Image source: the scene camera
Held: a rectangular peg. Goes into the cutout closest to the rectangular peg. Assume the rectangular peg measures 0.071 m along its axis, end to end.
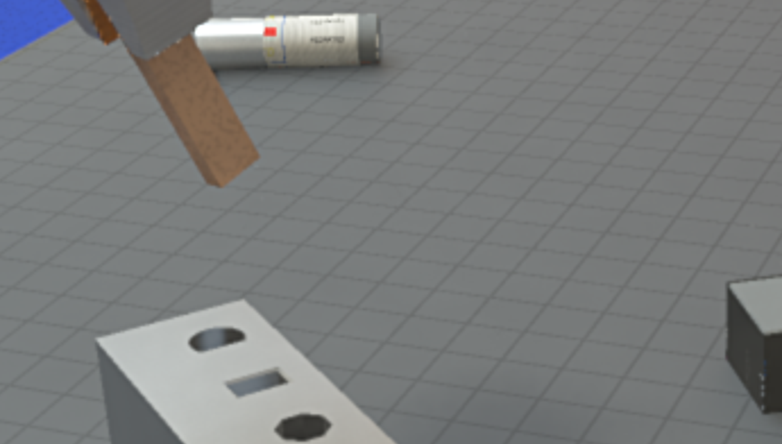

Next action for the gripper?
Swing the rectangular peg's rear end 21 degrees to the right and 5 degrees away from the viewer, pivoting on its tip. Twist it 11 degrees clockwise, as seen from its rear end. Move the rectangular peg 3.3 mm toward the viewer. Then push it straight in.
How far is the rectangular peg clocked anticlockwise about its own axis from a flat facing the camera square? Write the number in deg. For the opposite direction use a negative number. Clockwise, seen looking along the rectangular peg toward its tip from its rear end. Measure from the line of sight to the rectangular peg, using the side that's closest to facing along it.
+22
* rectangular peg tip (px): (233, 170)
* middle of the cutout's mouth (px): (258, 381)
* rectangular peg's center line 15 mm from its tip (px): (198, 109)
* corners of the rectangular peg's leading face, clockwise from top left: (206, 183), (245, 152), (260, 157), (221, 188)
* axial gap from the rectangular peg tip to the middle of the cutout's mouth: 46.5 mm
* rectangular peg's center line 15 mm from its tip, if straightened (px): (225, 99)
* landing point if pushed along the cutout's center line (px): (256, 374)
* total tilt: 22 degrees
